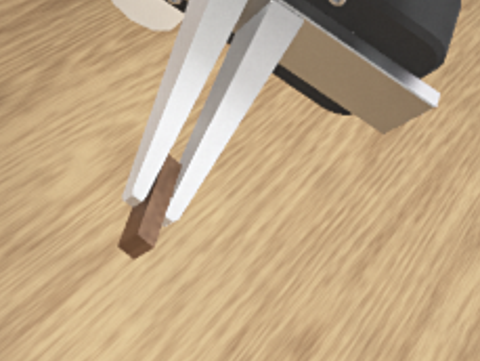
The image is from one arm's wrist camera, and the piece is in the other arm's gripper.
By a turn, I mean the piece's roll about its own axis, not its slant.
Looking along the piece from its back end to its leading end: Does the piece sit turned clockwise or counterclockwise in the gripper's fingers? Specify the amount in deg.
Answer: counterclockwise, 9°
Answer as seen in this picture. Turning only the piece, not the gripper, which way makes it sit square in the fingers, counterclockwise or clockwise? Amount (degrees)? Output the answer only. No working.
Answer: counterclockwise, 9°
